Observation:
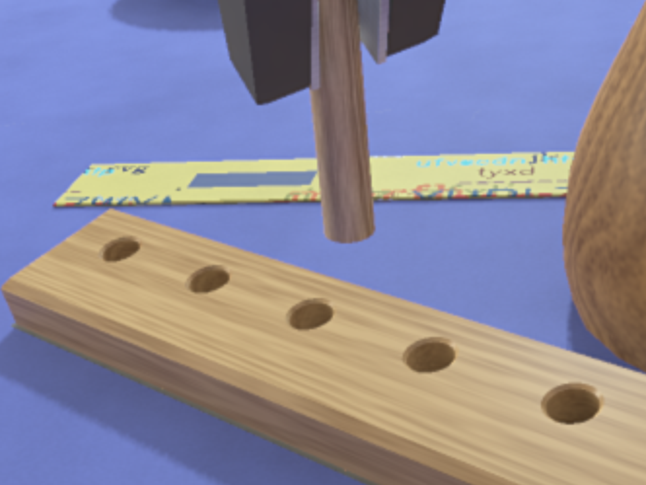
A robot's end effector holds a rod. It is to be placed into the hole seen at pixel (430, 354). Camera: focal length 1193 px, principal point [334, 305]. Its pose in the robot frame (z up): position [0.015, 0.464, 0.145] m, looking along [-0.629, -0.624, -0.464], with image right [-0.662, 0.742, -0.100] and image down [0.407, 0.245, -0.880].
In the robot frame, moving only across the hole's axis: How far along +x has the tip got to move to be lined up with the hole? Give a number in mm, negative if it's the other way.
-9.6

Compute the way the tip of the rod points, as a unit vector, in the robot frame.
[-0.05, -0.06, -1.00]

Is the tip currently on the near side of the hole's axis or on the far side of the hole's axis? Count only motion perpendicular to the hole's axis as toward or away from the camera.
near side

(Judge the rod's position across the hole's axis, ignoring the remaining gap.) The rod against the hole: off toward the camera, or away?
toward the camera

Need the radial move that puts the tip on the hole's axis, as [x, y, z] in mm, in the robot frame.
[-9.6, 0.2, 1.7]

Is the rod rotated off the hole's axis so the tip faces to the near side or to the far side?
near side

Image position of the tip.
[349, 230]

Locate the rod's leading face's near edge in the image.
[352, 242]

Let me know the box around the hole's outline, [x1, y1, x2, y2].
[405, 339, 454, 370]

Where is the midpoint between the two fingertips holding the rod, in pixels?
[334, 55]

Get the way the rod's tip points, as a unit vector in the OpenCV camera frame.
[0.09, 0.84, 0.53]

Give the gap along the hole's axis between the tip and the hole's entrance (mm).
28.2

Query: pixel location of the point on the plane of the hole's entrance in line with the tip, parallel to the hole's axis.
[389, 392]
